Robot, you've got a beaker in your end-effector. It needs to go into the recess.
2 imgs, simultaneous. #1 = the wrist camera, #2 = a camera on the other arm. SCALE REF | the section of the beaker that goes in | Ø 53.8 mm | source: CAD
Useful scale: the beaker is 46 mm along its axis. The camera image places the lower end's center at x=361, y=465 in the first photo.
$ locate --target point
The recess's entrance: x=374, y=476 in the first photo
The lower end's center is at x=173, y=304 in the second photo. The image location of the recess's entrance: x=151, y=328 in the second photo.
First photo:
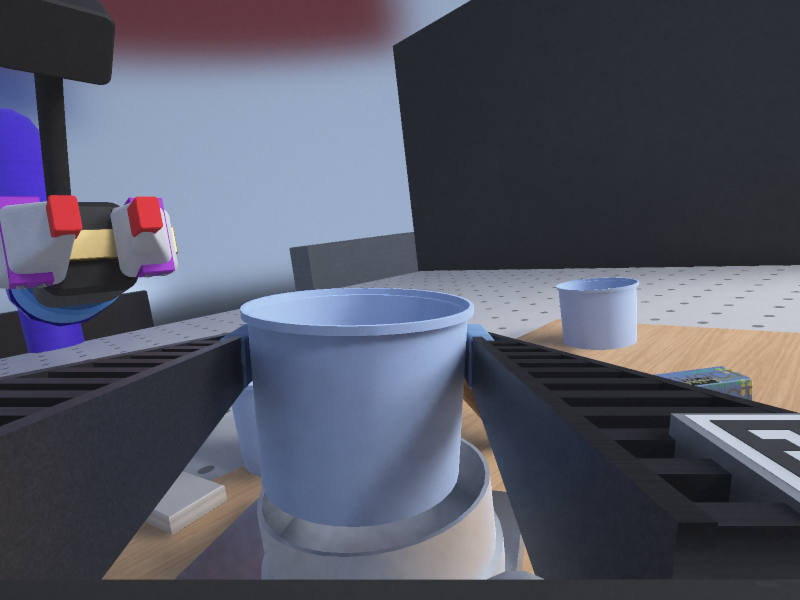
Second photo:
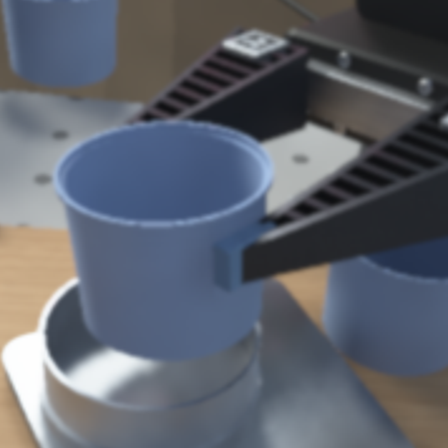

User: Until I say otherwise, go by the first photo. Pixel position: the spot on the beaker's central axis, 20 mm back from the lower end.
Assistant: x=360, y=397
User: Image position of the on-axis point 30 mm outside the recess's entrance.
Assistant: x=361, y=379
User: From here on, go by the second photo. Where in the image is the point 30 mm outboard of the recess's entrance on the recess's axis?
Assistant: x=152, y=250
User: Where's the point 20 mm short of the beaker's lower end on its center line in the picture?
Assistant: x=169, y=249
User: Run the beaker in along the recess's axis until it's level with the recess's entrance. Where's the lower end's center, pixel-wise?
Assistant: x=172, y=322
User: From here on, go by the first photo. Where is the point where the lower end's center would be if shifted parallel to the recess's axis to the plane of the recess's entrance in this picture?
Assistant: x=365, y=489
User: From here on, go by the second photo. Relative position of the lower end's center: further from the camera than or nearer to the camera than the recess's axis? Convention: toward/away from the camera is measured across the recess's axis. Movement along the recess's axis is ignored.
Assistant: Further
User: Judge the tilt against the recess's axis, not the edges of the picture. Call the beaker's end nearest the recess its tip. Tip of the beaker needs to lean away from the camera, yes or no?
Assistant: Yes
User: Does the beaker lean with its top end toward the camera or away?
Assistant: away
